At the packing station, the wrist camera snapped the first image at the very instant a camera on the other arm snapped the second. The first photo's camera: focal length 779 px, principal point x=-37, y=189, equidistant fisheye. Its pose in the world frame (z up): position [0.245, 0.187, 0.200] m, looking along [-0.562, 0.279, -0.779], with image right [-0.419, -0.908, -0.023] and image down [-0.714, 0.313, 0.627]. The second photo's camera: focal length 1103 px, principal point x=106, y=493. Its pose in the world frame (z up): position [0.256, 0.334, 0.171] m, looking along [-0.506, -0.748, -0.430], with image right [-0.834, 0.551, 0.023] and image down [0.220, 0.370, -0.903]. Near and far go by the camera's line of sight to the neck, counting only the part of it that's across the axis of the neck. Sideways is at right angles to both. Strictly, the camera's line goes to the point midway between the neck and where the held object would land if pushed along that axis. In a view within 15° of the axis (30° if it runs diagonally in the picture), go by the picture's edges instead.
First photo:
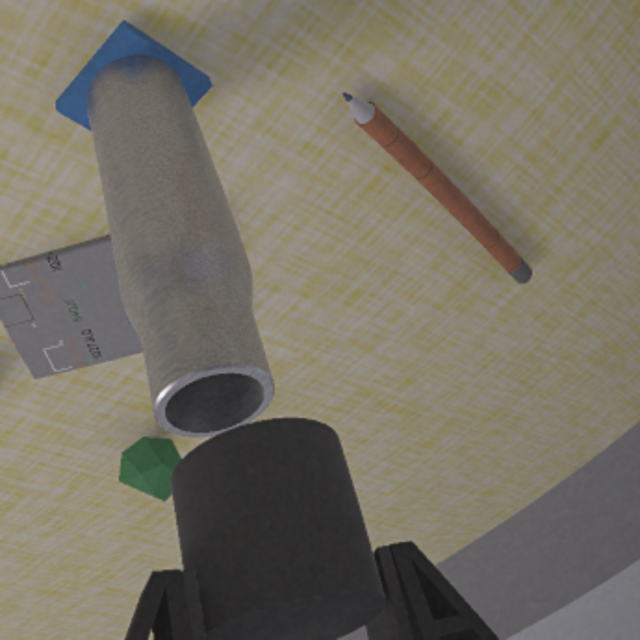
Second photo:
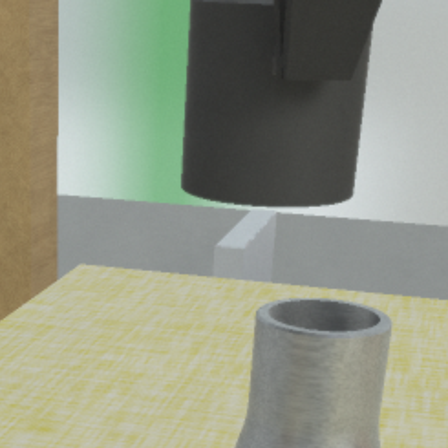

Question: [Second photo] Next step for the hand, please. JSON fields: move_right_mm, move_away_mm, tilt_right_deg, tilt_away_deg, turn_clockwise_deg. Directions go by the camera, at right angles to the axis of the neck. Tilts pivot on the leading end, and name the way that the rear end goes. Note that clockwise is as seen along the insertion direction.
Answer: {"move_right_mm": 12.0, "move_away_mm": 4.1, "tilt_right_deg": 0, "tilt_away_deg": 0, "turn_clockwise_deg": 0}
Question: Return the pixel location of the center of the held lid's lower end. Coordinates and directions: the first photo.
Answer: x=256, y=466
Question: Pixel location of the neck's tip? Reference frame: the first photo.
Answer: x=215, y=404
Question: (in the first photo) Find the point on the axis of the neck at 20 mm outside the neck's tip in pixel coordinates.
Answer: x=234, y=493
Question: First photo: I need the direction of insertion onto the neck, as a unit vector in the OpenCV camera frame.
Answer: [0.02, -0.63, 0.78]
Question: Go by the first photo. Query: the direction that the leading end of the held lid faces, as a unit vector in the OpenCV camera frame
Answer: [0.02, -0.63, 0.78]
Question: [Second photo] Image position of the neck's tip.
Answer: x=323, y=315
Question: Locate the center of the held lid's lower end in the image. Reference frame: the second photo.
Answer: x=266, y=191
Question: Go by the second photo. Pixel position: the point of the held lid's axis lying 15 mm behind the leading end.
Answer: x=274, y=98
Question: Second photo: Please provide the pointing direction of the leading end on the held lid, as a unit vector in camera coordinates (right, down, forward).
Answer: [-0.02, 0.90, 0.43]
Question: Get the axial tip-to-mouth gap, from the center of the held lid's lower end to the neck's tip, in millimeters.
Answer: 22 mm
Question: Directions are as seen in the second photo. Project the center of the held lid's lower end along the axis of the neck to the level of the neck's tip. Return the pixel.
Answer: x=255, y=316
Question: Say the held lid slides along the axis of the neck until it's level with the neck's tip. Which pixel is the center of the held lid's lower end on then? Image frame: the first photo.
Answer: x=231, y=364
